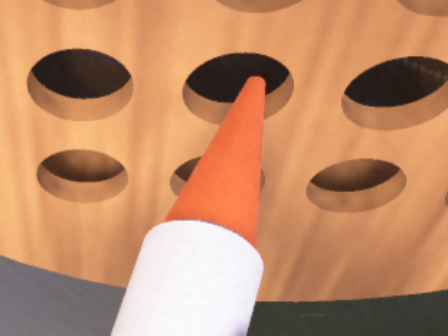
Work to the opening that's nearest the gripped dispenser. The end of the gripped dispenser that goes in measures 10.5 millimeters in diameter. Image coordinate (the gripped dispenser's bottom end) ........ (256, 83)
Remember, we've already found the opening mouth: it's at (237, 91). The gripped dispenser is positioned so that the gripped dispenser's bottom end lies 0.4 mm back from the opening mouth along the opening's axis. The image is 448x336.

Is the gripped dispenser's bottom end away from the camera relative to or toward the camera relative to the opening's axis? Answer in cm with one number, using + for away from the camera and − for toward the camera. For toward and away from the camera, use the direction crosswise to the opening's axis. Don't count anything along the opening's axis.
-0.16
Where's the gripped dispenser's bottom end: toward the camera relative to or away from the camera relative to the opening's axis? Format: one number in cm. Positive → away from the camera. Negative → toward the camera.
-0.16
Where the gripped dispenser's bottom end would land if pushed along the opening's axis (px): (256, 80)
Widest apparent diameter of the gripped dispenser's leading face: 18 px
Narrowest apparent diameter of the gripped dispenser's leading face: 13 px
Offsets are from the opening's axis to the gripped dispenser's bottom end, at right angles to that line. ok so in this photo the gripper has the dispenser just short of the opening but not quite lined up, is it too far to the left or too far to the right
too far to the right
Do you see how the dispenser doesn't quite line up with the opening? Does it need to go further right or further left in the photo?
It needs to go further left.
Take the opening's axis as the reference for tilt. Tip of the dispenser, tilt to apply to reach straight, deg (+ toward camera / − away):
4.7°
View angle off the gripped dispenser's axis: 45.9°
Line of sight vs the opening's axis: 49.5°
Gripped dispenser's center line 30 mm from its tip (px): (189, 299)
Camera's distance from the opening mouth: 10.6 cm
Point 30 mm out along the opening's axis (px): (242, 320)
